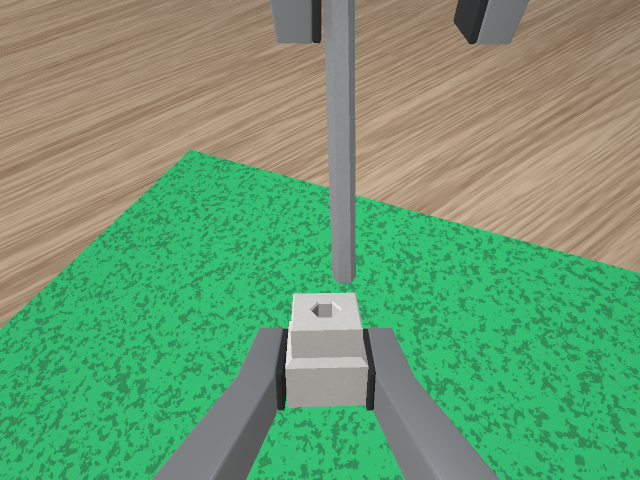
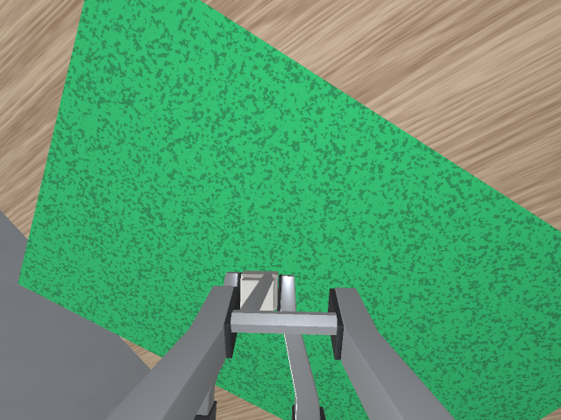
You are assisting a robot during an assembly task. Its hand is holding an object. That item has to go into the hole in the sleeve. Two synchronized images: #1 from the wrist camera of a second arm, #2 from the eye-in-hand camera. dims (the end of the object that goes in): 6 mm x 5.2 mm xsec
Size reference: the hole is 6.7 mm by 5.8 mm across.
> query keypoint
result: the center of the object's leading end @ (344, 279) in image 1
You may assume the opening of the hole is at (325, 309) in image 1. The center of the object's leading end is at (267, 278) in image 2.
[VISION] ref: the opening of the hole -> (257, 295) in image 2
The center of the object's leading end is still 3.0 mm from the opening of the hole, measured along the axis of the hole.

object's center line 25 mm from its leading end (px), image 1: (342, 185)
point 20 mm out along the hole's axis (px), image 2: (253, 305)
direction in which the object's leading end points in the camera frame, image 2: [0.04, 0.02, 1.00]
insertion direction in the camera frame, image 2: [0.00, 0.02, 1.00]
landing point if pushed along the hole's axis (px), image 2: (268, 277)
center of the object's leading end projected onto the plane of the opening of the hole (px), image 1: (343, 289)

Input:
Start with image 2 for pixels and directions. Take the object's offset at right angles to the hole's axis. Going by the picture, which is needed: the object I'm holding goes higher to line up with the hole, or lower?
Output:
lower

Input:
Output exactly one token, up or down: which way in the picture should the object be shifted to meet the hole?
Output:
down

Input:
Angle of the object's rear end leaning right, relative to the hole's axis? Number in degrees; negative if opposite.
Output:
-2

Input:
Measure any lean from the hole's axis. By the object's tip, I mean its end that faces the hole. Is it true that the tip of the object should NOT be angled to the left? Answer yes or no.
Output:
no

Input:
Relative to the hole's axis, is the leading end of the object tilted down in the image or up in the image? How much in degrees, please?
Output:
0 deg

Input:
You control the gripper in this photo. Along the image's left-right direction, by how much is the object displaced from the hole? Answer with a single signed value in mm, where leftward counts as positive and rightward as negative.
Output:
-5 mm

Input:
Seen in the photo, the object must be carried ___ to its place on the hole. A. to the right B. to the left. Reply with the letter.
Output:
B
